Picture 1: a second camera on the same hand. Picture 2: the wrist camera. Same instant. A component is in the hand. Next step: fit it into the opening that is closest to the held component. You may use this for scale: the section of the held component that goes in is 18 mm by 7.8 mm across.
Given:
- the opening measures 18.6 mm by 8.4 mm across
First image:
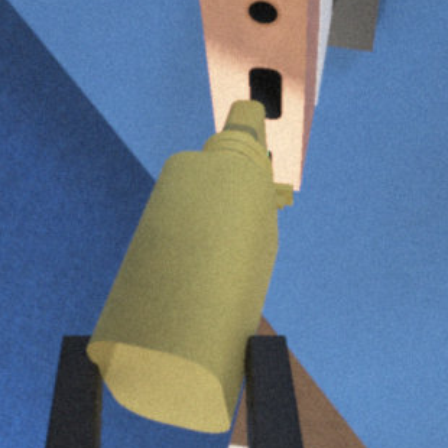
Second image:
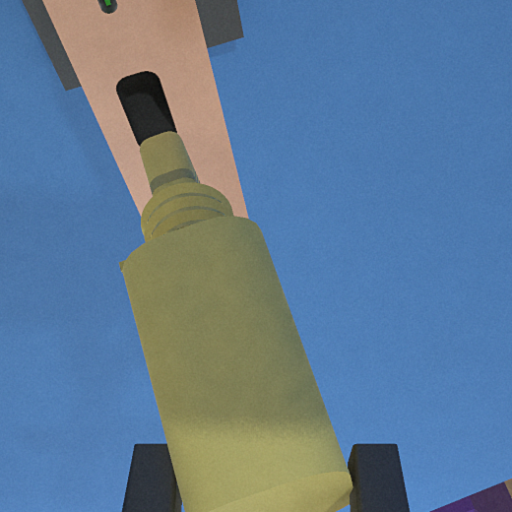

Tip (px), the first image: (250, 127)
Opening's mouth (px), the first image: (265, 94)
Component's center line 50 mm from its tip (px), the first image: (190, 310)
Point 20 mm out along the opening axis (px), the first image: (250, 156)
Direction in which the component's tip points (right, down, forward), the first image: [0.30, -0.80, 0.53]
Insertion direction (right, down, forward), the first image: [0.26, -0.86, 0.45]
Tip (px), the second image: (170, 164)
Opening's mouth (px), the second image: (148, 112)
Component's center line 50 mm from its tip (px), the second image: (246, 408)
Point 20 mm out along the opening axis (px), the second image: (168, 188)
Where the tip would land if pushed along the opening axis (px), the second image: (156, 117)
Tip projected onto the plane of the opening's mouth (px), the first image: (260, 89)

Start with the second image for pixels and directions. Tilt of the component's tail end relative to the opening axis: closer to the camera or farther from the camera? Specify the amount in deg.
Farther, 6°

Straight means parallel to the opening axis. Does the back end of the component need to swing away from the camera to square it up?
No

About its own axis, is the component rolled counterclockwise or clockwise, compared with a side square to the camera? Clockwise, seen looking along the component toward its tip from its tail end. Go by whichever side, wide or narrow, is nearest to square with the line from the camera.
Counterclockwise

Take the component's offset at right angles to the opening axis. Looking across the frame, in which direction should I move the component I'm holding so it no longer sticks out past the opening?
To the left.

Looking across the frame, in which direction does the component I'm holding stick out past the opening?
To the right.

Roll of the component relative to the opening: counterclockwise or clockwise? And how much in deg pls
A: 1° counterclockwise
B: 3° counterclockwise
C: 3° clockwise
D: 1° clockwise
B

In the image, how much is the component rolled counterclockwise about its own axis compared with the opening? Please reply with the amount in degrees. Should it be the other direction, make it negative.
3

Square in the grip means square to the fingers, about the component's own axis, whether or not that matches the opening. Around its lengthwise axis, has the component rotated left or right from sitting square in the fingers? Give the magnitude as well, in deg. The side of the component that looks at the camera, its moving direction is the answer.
Left, 9°

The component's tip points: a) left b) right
a

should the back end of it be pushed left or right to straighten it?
left
